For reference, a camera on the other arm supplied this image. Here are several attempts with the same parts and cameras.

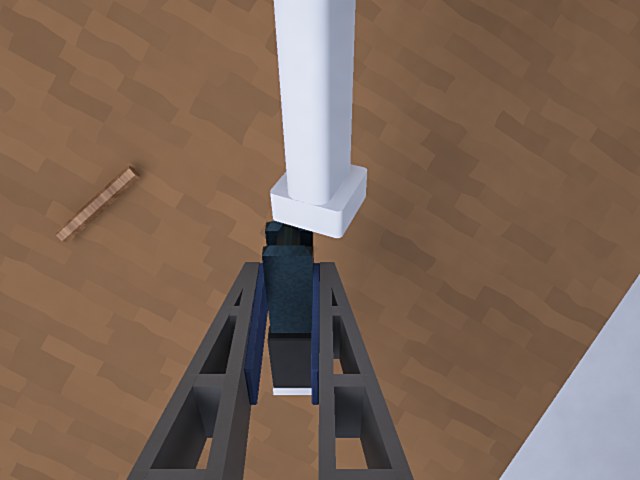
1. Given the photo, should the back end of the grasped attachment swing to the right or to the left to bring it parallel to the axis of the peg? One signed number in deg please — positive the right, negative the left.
0.7
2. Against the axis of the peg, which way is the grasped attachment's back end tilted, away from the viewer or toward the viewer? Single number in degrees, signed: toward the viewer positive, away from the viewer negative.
-0.1
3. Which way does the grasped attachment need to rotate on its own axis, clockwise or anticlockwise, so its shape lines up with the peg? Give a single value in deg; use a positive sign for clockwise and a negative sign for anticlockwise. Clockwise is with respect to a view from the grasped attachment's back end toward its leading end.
-23.6

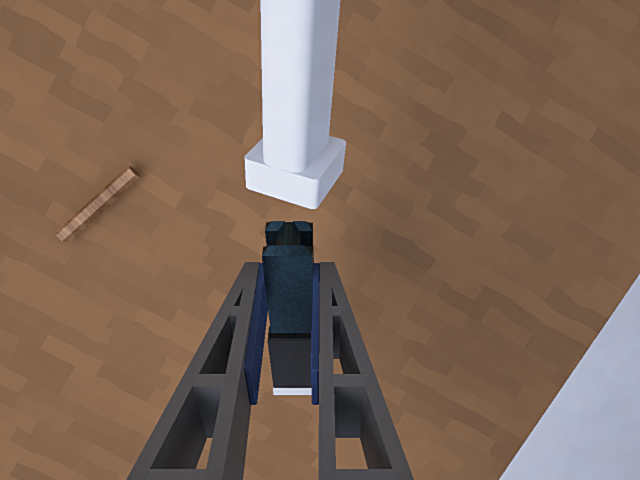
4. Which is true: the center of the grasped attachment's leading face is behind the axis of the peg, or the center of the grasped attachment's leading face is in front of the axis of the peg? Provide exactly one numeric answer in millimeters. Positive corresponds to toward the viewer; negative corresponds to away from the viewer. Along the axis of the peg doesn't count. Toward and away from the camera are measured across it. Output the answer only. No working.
-1.6
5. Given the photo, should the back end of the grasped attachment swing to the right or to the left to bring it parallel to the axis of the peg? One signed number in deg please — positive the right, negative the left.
-3.8
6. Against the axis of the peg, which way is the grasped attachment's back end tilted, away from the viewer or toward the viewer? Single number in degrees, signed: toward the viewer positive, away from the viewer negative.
-0.1
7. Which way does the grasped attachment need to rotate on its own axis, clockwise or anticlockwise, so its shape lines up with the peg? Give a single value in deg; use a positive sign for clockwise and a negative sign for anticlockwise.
-22.7

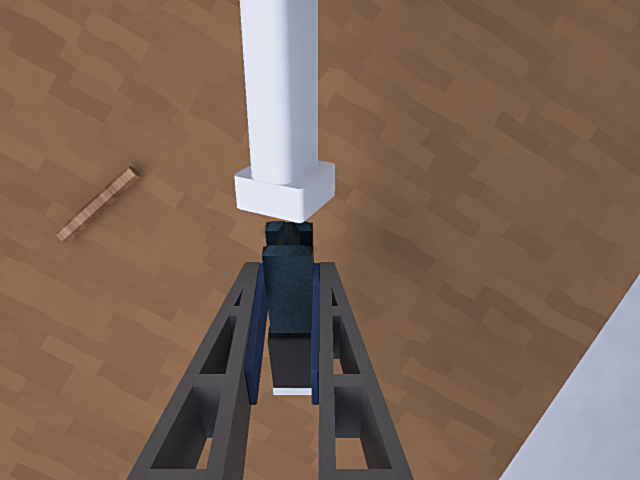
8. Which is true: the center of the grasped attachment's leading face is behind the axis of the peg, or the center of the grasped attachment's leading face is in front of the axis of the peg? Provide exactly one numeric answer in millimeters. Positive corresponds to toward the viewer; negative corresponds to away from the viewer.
0.4
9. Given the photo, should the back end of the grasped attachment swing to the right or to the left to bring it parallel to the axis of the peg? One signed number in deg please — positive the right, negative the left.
-1.5
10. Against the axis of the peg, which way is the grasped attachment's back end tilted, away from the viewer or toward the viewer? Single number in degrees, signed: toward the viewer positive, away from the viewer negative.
-14.3
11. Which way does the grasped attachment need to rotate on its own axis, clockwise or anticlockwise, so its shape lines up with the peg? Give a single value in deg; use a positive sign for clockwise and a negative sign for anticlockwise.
-26.6

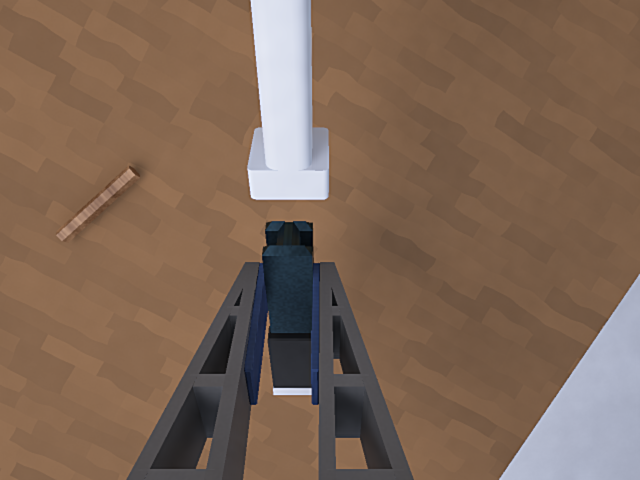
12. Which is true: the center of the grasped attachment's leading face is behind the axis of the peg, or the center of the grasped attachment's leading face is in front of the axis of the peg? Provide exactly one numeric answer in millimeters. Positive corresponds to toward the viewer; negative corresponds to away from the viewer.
-3.9
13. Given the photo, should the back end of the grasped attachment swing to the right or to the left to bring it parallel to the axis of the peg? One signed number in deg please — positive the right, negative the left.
-0.1
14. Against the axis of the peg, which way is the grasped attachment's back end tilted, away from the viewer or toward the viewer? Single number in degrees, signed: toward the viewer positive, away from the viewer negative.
0.3
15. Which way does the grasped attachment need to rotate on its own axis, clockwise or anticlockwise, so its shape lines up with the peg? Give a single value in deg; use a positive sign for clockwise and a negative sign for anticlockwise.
0.0

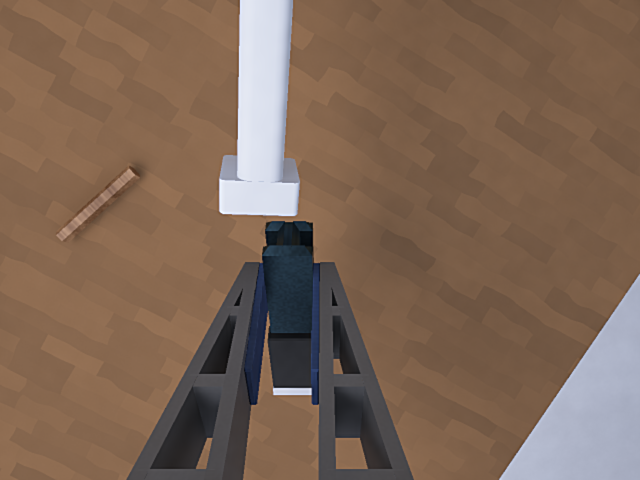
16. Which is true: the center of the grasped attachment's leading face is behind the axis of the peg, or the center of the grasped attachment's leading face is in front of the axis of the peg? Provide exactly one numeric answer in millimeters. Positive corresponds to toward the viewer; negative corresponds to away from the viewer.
-2.3
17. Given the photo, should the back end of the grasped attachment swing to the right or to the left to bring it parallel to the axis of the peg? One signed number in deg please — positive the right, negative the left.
-7.3
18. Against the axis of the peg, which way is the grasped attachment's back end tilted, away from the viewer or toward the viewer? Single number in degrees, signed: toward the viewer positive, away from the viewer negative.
-15.5
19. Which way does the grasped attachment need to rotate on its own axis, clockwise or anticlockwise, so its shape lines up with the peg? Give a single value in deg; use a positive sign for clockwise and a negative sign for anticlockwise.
6.3
